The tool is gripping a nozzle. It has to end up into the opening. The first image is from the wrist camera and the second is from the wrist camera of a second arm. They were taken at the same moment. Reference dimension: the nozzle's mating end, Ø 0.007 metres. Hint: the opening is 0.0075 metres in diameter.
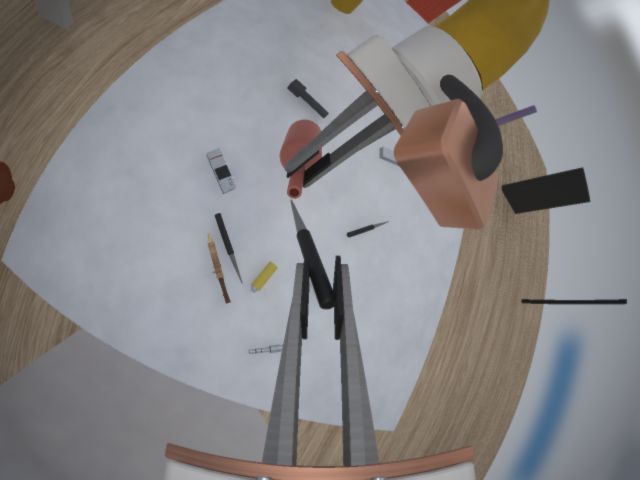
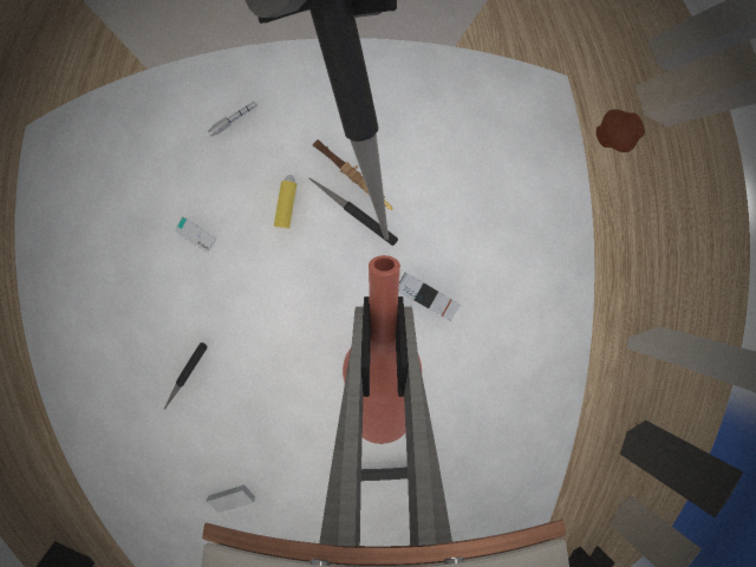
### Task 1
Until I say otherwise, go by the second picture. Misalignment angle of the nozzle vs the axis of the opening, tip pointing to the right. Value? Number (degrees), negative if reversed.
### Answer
+9

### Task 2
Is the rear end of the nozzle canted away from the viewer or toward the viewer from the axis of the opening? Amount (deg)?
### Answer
Toward, 13 deg

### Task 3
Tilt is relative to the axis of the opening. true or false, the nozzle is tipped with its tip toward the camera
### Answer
false

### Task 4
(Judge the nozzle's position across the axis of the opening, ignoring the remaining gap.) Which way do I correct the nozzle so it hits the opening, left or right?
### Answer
left

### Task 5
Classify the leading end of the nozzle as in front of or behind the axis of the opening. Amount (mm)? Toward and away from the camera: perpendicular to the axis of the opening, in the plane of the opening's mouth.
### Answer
Behind, 1 mm

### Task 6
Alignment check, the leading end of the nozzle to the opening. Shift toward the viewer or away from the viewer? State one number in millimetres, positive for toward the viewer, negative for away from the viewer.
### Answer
+1
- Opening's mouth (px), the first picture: (294, 192)
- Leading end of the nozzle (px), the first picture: (291, 200)
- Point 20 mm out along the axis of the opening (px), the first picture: (291, 207)
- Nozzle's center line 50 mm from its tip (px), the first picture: (306, 244)
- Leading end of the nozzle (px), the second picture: (386, 238)
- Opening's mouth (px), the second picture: (384, 264)
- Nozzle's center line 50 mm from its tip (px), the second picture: (354, 100)
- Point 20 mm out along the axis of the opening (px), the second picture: (385, 216)
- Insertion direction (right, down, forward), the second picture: [0.00, 0.74, 0.68]
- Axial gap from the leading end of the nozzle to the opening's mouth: 10 mm
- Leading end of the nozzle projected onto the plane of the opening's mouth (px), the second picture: (386, 262)
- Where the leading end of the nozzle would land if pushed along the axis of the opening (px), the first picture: (292, 193)
